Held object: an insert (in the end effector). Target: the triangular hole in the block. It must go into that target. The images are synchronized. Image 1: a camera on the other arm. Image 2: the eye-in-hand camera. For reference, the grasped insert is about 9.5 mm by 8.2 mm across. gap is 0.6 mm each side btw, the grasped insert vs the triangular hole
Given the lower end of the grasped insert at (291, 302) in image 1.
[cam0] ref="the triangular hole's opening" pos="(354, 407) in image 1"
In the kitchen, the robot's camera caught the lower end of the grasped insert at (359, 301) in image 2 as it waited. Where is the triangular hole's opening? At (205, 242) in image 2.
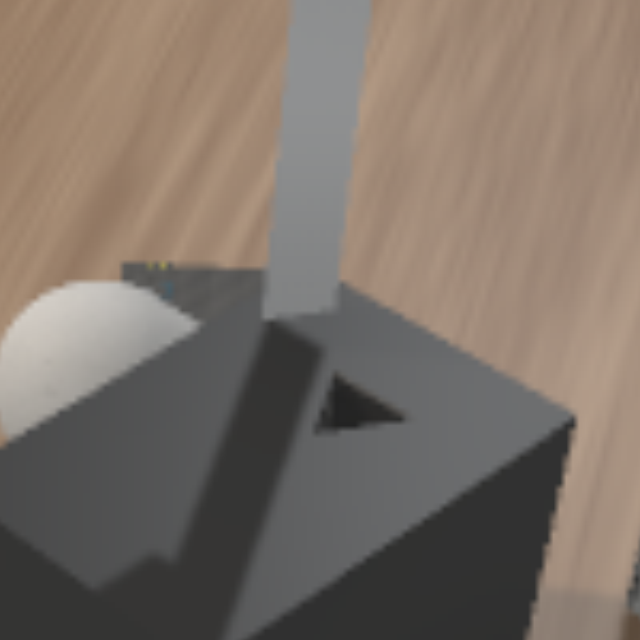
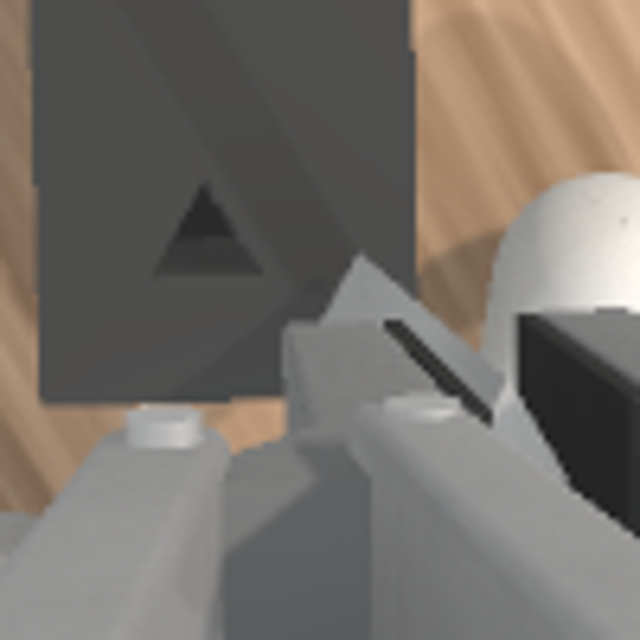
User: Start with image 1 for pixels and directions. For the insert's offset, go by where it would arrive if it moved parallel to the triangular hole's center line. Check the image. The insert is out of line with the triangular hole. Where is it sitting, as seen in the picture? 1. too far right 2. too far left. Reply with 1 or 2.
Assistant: 2
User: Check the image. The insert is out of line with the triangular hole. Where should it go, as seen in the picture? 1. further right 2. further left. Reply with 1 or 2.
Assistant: 1
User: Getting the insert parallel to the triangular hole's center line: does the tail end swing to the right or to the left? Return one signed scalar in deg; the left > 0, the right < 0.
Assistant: 0
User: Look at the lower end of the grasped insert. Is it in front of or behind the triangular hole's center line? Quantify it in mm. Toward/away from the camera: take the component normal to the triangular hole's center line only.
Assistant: 16 mm behind
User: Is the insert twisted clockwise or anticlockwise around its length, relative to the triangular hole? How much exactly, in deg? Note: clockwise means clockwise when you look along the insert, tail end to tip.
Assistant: 0°
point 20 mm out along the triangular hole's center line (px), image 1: (373, 275)
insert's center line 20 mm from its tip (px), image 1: (305, 169)
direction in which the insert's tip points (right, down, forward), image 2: [-0.01, -0.03, 1.00]
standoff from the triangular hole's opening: 3 mm
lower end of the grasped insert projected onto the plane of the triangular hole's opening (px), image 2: (355, 296)
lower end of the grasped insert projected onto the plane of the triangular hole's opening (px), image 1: (289, 323)
